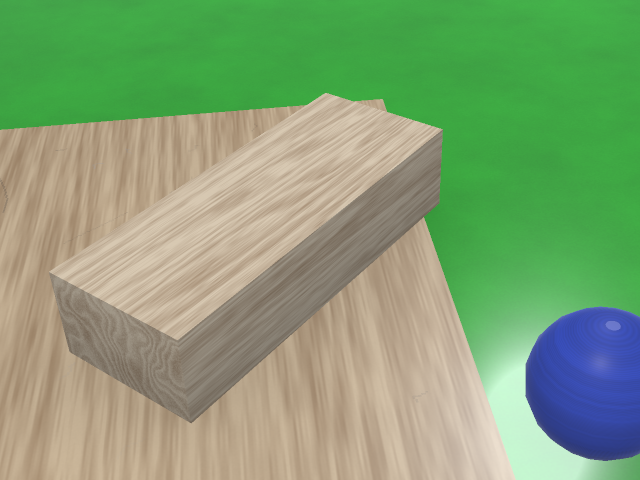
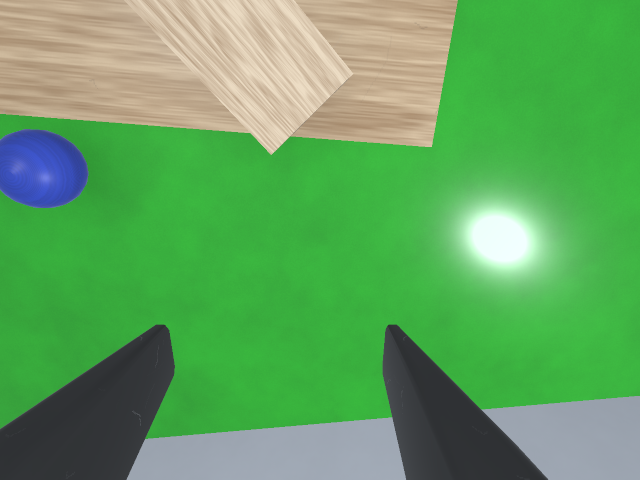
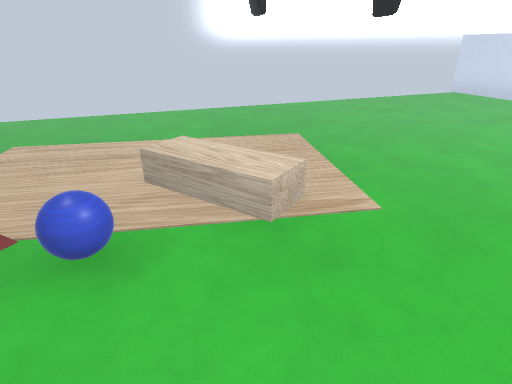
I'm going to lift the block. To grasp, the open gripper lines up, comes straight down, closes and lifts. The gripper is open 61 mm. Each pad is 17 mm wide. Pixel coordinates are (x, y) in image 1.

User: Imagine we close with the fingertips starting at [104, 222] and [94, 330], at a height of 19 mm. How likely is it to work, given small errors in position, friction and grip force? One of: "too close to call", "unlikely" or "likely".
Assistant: unlikely
